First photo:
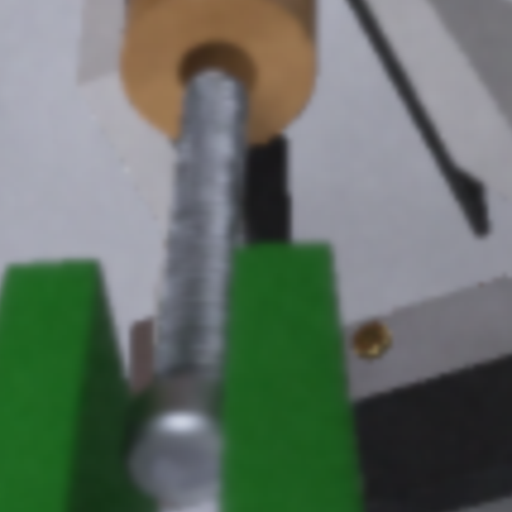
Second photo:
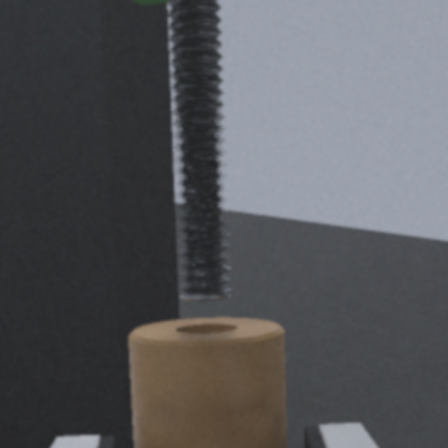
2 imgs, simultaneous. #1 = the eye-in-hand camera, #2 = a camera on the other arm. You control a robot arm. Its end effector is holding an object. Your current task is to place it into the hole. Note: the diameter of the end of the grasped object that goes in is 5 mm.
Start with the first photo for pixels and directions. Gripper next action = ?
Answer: It's lined up and straight, so push it straight in.
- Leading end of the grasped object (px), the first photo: [215, 97]
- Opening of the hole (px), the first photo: [217, 74]
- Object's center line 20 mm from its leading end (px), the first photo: [200, 280]
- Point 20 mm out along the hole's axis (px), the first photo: [203, 250]
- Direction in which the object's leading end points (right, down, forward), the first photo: [0.00, -0.72, 0.69]
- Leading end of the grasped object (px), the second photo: [205, 297]
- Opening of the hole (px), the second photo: [206, 328]
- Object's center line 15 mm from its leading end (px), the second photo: [199, 138]
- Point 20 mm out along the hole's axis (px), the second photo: [198, 115]
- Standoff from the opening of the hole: 2.9 mm
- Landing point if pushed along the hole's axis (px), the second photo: [206, 328]
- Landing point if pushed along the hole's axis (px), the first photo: [217, 74]
